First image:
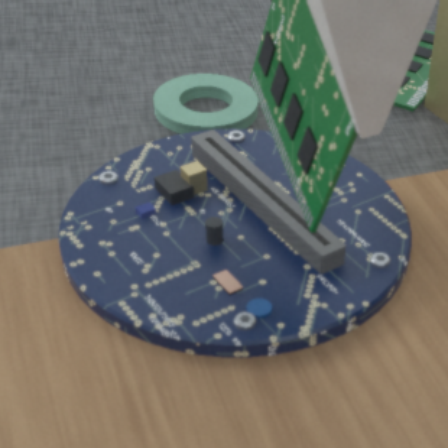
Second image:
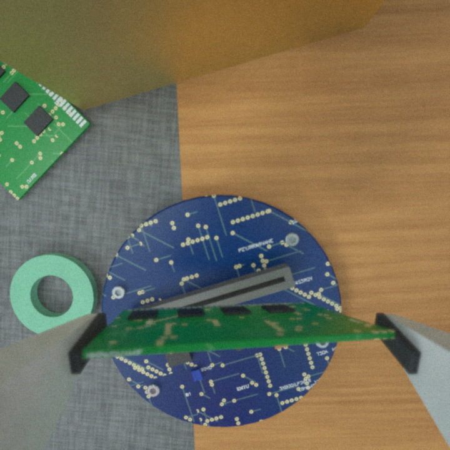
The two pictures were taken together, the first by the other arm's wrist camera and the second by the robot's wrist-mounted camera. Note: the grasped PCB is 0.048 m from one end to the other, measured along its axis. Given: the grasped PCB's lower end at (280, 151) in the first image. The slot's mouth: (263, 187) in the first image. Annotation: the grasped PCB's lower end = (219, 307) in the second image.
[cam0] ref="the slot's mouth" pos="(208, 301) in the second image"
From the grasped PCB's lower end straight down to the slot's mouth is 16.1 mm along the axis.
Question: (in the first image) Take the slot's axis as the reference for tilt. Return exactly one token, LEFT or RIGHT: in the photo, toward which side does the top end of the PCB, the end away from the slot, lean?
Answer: RIGHT
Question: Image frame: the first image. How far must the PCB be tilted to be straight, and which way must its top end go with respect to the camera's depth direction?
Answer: 7 degrees, top end away from the camera
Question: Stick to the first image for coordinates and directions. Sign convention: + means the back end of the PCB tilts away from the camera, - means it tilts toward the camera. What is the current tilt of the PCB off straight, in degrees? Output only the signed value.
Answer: -7
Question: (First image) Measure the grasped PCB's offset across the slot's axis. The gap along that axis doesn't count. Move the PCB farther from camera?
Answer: Yes
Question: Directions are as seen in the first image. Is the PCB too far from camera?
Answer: No
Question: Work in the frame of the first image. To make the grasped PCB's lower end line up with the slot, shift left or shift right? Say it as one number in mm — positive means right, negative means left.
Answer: -5.0
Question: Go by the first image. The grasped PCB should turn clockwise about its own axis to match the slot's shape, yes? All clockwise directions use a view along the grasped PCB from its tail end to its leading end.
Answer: no
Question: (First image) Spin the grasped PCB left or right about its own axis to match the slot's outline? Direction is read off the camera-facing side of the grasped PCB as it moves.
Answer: right
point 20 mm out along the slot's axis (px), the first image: (263, 131)
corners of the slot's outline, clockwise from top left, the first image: (205, 139), (211, 137), (330, 242), (323, 245)
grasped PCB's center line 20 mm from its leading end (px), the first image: (299, 96)
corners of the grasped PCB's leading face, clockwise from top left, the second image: (128, 309), (301, 302), (302, 306), (128, 313)
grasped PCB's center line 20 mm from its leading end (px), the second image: (229, 318)
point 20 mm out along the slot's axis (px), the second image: (203, 321)
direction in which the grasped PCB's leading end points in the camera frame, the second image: [-0.16, 0.12, 0.98]
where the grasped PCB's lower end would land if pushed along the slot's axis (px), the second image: (220, 293)
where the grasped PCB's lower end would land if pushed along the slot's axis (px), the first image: (280, 195)
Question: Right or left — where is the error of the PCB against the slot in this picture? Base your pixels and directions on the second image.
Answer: Right
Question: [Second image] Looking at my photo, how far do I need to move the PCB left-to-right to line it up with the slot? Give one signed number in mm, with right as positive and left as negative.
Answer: -4.7 mm
